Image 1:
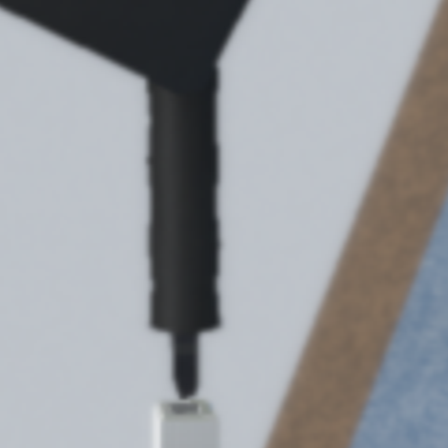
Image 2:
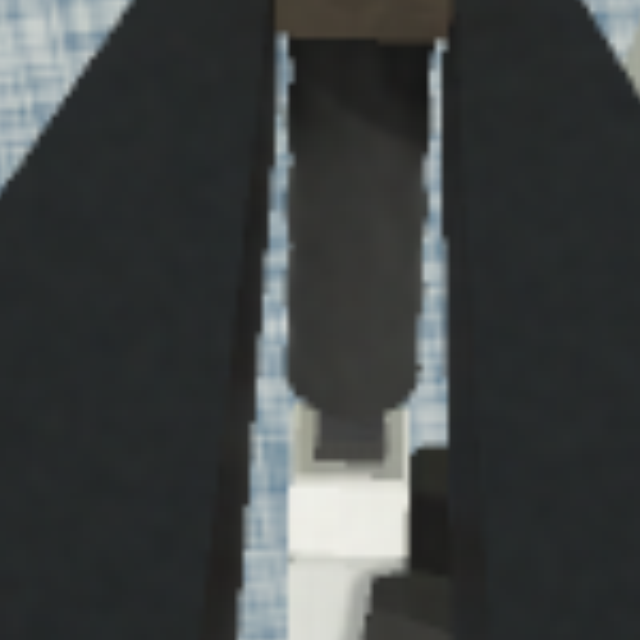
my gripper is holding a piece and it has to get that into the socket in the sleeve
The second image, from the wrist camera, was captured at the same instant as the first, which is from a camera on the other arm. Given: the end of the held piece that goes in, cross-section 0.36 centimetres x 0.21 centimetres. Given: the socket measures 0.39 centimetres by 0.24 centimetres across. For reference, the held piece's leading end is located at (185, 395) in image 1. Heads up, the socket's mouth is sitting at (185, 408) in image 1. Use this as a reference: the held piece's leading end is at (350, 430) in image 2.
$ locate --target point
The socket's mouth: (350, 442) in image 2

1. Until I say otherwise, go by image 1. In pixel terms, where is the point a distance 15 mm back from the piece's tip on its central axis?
(184, 222)

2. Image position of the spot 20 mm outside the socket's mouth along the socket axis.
(183, 176)

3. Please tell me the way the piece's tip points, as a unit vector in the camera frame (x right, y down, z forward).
[0.01, 0.99, 0.11]

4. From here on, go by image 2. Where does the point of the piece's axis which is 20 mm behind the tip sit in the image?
(356, 207)

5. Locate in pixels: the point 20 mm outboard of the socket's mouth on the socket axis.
(356, 220)

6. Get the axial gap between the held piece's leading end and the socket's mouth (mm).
1.1

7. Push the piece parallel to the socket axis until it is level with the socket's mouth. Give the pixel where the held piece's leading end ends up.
(350, 442)

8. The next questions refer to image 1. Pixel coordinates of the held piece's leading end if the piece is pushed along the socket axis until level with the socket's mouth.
(185, 408)

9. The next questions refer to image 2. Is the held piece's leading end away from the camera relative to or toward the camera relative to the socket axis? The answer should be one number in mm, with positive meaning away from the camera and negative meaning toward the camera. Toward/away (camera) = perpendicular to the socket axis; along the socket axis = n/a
0.0

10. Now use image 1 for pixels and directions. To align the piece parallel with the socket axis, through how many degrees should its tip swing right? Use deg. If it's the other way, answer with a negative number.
0
